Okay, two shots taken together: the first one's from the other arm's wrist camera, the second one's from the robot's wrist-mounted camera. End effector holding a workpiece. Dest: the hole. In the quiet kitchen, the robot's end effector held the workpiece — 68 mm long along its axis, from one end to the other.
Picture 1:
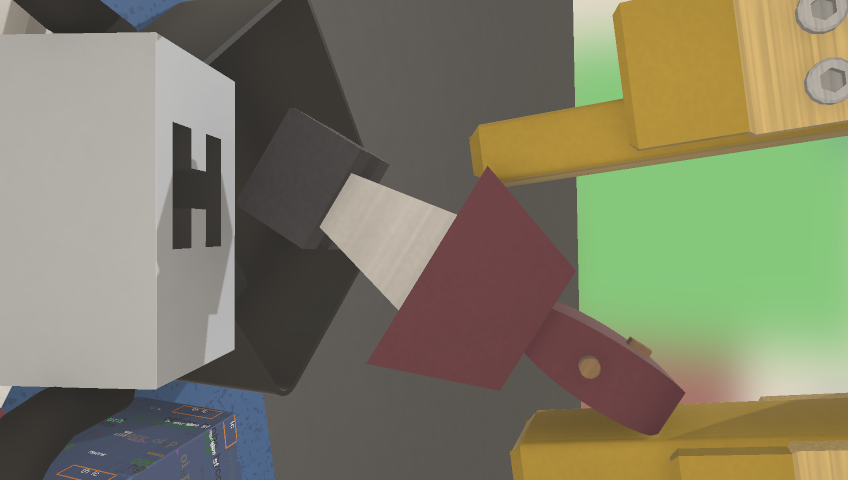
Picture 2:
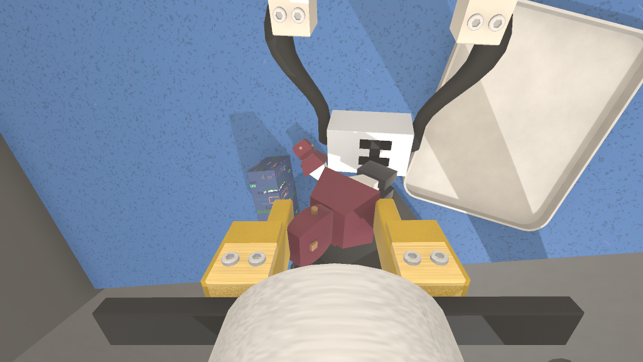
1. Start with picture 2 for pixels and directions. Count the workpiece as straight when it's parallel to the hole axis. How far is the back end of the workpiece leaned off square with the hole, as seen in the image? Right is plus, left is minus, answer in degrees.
-30°

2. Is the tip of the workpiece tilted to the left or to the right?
The tip is tilted to the right.

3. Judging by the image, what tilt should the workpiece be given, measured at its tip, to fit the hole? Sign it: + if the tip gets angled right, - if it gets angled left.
-30°

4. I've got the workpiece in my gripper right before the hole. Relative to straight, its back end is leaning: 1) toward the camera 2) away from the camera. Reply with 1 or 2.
1

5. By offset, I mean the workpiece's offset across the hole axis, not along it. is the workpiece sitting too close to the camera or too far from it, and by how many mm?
too far from the camera, 9.6 mm

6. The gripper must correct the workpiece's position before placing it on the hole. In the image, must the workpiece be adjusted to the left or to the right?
To the left

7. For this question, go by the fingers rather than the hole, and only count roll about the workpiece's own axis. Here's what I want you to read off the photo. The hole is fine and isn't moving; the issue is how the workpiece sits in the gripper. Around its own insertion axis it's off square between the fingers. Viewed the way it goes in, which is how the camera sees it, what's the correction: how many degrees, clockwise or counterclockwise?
3 degrees counterclockwise
